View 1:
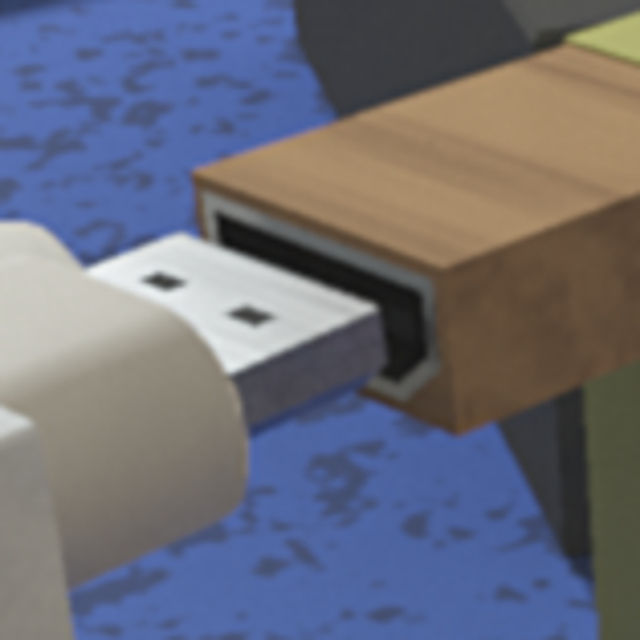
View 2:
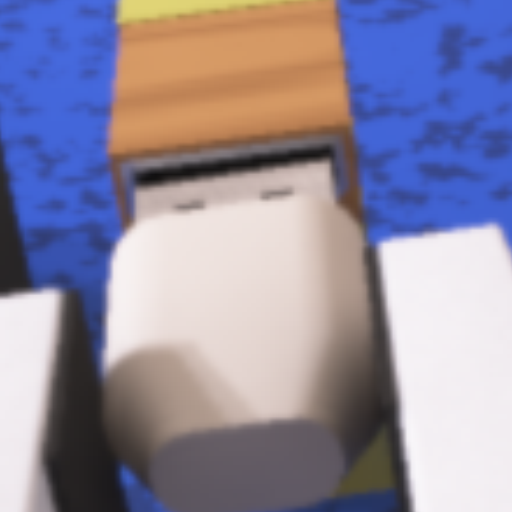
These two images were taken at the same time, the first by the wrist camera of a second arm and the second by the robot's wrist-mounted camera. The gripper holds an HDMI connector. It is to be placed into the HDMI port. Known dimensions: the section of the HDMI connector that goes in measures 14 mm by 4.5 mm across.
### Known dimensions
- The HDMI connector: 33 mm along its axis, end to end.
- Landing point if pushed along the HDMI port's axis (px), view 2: (237, 188)
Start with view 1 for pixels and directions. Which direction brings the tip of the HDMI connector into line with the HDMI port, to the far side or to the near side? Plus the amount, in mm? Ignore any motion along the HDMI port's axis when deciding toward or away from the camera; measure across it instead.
0 mm
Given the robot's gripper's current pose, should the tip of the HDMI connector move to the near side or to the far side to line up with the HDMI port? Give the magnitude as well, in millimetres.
0 mm
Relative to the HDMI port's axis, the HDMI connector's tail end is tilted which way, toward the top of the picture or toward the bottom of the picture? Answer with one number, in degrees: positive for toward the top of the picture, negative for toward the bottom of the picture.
-2
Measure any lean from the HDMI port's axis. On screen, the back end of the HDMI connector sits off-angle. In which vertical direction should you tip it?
Up
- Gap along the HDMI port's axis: 2 mm
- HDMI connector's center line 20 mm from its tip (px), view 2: (242, 351)
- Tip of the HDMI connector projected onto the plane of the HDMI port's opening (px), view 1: (321, 301)
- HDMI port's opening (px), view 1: (321, 302)
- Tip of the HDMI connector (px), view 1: (288, 314)
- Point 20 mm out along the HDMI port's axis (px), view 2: (240, 327)
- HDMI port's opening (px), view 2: (237, 189)
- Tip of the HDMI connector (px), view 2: (237, 200)
